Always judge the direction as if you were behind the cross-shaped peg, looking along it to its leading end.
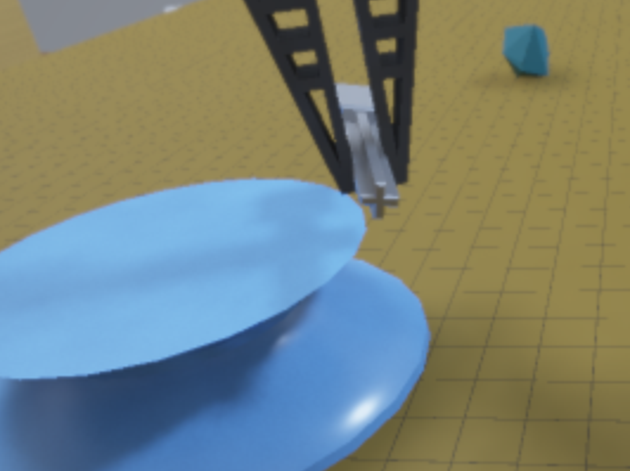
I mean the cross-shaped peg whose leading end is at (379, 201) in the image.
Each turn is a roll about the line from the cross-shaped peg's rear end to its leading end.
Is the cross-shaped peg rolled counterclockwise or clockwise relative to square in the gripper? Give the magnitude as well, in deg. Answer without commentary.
counterclockwise, 15 degrees
